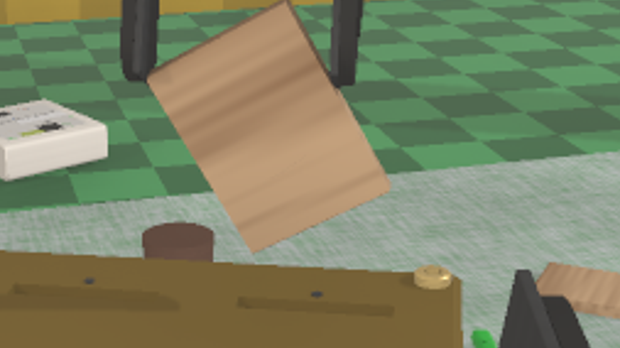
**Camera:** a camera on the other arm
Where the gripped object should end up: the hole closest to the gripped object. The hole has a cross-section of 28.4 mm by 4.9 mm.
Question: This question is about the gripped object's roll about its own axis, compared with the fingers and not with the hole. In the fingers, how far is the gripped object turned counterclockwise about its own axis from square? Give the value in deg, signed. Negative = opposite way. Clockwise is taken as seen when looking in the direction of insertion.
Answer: 1.4
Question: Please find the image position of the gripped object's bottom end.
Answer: (320, 219)
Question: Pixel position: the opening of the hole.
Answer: (314, 306)
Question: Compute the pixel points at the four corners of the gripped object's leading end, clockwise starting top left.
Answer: (254, 245), (391, 183), (390, 191), (252, 254)
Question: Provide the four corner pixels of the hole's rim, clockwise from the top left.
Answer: (238, 296), (394, 305), (393, 317), (234, 307)
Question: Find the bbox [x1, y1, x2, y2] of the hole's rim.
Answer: [234, 296, 394, 317]
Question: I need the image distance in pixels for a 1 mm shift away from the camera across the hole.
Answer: 2.3
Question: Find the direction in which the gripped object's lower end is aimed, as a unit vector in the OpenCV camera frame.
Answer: [0.52, 0.78, 0.35]
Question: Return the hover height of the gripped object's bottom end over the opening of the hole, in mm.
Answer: 17 mm
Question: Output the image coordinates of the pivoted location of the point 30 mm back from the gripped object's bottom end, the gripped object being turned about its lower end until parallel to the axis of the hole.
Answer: (326, 51)
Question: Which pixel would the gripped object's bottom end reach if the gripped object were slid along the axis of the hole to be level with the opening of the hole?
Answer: (317, 305)
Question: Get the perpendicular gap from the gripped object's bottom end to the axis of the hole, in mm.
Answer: 1 mm
